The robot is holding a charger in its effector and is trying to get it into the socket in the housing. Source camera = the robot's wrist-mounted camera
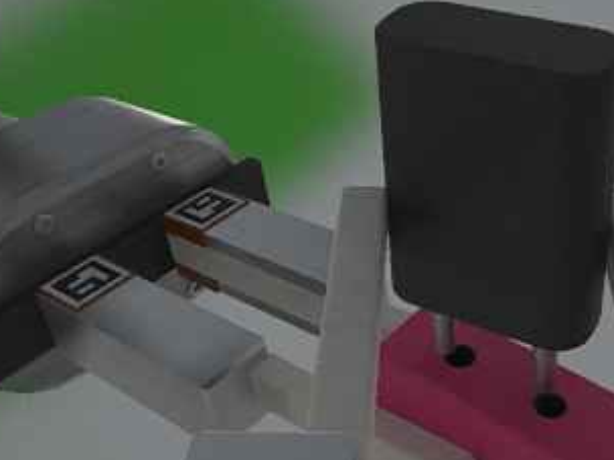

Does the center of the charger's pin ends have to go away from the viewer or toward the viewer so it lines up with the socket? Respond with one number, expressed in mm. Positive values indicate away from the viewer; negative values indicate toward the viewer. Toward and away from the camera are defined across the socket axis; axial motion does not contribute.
-1.2
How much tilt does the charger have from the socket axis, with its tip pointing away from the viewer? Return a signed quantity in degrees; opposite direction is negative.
-1
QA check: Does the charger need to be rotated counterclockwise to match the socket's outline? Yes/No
No
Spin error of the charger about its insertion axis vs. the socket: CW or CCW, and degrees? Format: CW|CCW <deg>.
CCW 9
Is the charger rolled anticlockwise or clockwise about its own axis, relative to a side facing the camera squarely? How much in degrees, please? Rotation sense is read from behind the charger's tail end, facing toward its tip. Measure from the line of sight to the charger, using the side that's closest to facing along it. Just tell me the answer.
clockwise, 25°
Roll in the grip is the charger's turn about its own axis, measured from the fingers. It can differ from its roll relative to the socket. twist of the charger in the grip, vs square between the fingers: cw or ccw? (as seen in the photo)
cw
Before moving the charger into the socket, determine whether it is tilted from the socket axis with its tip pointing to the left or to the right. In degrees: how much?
right, 2°
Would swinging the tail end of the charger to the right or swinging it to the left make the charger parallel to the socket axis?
right
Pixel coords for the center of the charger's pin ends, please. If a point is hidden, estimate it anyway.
(492, 365)
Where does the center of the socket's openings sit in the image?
(503, 379)
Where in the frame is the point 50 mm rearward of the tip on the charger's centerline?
(496, 116)
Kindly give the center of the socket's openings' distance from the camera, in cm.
15.9 cm
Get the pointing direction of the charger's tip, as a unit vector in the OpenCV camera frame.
[0.03, 0.82, 0.57]
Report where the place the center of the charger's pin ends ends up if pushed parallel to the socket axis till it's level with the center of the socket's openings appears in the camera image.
(492, 373)
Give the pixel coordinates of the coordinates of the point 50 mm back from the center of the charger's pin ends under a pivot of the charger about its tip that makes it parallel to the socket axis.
(509, 120)
